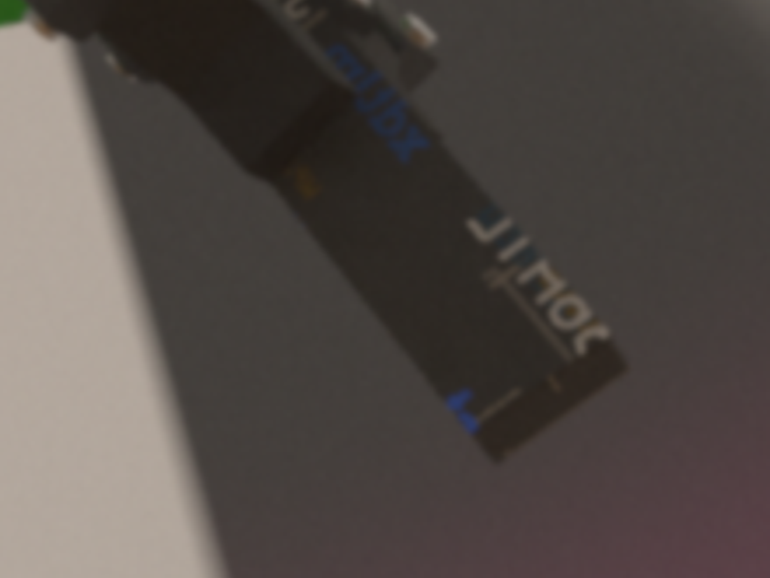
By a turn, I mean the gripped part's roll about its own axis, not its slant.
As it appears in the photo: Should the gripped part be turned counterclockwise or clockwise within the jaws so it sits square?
counterclockwise

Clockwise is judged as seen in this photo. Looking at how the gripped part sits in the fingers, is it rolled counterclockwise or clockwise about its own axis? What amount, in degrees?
clockwise, 16°

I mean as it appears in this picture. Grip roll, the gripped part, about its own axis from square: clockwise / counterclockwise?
clockwise

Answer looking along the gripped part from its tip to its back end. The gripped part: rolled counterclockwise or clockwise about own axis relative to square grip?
clockwise
